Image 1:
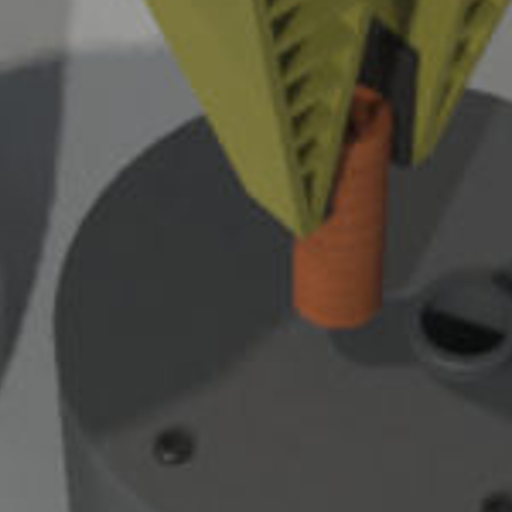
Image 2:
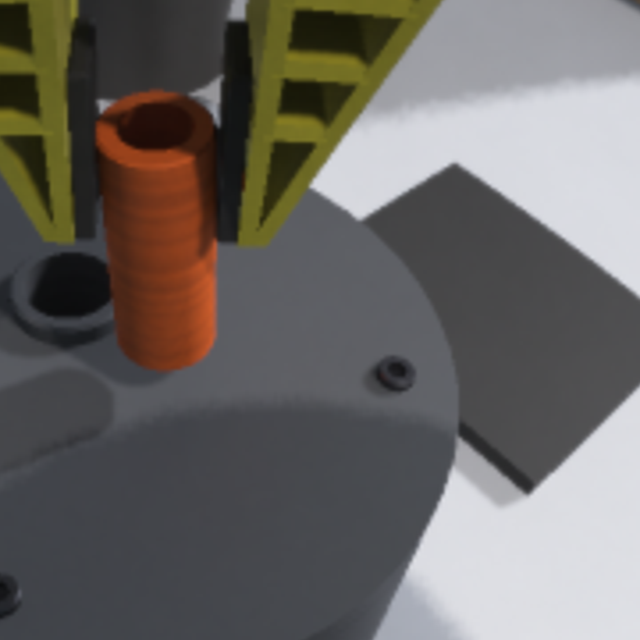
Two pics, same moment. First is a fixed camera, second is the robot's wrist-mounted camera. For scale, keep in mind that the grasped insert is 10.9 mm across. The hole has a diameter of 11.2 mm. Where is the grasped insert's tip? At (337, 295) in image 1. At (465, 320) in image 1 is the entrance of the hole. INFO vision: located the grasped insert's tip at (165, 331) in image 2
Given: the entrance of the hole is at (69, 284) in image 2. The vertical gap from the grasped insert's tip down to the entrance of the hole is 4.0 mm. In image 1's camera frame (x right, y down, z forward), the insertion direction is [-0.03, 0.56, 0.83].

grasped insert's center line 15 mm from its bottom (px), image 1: (341, 207)
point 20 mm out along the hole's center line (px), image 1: (474, 212)
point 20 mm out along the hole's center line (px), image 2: (60, 156)
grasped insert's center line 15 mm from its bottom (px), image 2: (160, 238)
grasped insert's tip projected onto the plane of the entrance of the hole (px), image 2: (164, 354)
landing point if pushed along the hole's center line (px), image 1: (337, 316)
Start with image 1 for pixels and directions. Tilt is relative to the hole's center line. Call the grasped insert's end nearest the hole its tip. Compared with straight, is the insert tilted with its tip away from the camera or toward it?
It's tilted with its tip toward the camera.
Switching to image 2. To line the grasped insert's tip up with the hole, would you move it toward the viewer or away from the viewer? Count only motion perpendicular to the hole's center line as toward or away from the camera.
away
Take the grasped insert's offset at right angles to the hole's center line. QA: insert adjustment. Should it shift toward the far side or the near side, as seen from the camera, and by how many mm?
Far side, 11.5 mm
